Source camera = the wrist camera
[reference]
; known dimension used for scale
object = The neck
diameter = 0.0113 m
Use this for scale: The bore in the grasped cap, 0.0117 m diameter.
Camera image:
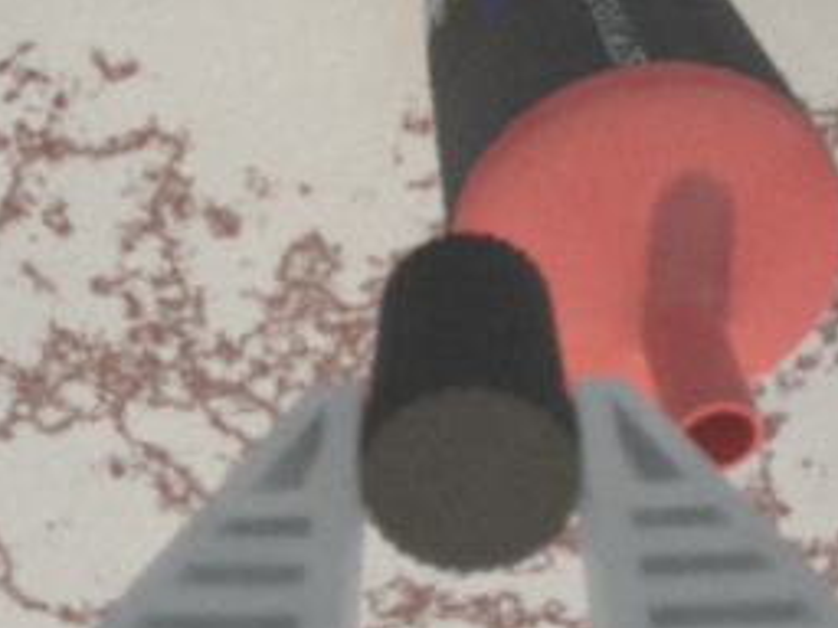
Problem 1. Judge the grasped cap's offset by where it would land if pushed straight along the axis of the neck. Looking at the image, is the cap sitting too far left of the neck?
Yes

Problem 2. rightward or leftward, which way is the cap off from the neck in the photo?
leftward

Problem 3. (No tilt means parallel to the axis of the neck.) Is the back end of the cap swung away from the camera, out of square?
No

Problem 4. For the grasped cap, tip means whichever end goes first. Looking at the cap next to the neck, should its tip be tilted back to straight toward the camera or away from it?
Its tip should be tilted back toward the camera.

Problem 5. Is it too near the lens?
Yes
